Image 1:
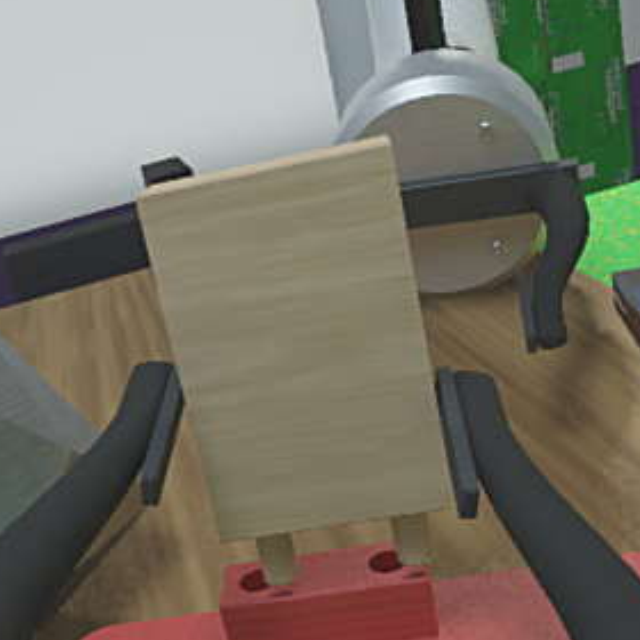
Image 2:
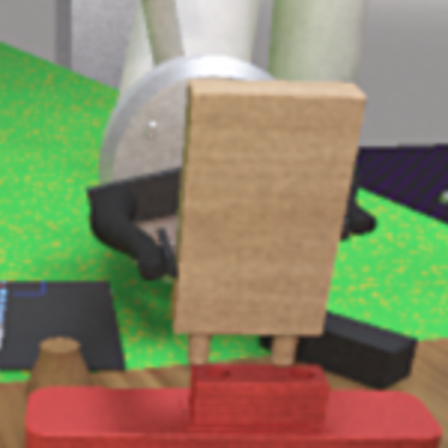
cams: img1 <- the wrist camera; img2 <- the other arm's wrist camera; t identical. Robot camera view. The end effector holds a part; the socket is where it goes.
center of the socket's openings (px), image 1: (321, 571)
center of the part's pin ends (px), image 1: (348, 568)
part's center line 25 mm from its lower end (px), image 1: (320, 435)
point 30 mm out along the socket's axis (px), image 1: (286, 422)
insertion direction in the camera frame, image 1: [0.23, 0.90, 0.37]
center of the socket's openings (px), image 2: (259, 373)
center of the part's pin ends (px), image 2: (239, 360)
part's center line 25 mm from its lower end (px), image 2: (251, 275)
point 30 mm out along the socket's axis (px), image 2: (272, 266)
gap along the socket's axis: 0.2 cm
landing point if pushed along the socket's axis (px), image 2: (239, 368)
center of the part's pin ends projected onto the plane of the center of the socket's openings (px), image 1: (351, 579)
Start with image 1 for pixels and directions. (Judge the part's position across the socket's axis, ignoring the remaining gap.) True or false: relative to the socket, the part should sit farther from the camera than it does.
True
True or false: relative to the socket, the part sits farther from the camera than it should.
False
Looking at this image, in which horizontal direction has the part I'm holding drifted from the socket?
To the right.
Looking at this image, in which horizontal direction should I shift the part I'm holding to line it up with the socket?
To the left.
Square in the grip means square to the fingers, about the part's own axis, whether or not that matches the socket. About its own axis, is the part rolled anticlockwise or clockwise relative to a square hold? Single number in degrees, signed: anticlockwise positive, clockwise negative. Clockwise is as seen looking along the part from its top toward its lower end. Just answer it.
-2
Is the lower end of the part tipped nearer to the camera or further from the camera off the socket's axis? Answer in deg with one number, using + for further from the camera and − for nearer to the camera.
-6
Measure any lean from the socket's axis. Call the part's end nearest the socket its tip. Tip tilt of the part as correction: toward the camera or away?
As correction, the tip should be tilted 6° away from the camera.
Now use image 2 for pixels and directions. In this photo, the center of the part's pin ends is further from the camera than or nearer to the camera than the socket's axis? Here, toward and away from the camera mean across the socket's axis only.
further
